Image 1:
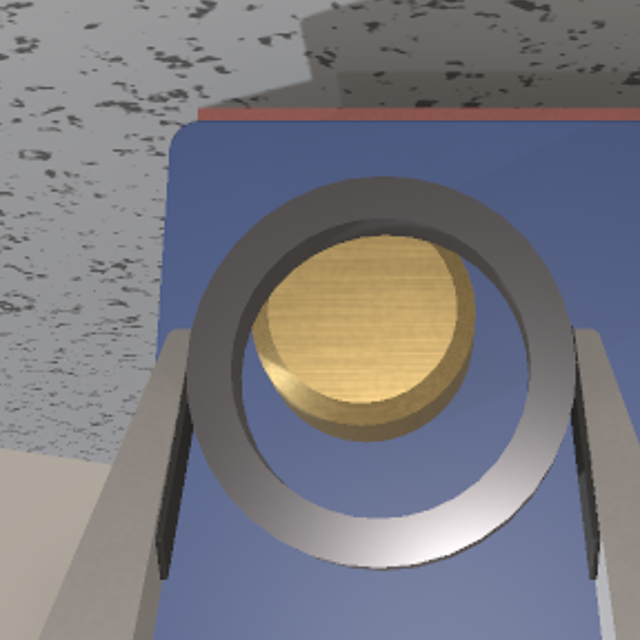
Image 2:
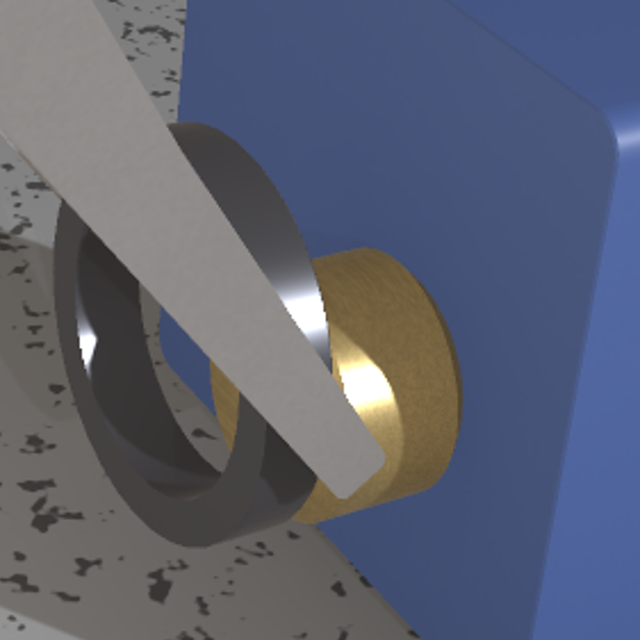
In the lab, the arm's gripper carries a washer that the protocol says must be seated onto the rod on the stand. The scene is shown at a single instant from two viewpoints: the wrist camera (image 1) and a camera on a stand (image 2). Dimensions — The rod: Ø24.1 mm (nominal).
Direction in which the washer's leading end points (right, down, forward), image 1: [0.04, 0.32, 0.95]
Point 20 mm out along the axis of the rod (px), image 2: (70, 453)
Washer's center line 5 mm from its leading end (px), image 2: (171, 336)

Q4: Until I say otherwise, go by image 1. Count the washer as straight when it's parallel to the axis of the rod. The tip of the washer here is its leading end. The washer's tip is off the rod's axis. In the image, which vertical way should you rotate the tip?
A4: Down

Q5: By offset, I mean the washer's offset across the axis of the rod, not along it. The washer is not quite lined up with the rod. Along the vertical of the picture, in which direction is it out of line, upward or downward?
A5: Downward
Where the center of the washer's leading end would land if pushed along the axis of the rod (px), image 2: (256, 316)
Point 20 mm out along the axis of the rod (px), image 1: (351, 258)
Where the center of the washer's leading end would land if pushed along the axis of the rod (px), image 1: (386, 383)
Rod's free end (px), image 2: (263, 402)

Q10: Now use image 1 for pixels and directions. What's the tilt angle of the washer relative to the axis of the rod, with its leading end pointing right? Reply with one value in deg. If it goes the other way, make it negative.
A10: 1

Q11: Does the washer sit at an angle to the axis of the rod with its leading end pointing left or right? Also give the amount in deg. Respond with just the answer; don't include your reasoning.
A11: Right, 1 degree
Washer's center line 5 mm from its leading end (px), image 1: (381, 367)

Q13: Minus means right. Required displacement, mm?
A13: 3 mm

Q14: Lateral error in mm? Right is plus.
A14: 3 mm
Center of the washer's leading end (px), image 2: (218, 325)
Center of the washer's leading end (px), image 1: (384, 375)
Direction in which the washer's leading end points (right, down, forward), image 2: [0.83, -0.15, 0.54]
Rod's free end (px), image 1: (362, 307)

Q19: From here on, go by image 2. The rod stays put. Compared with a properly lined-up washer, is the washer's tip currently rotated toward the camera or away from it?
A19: The tip is rotated 2° away from the camera.
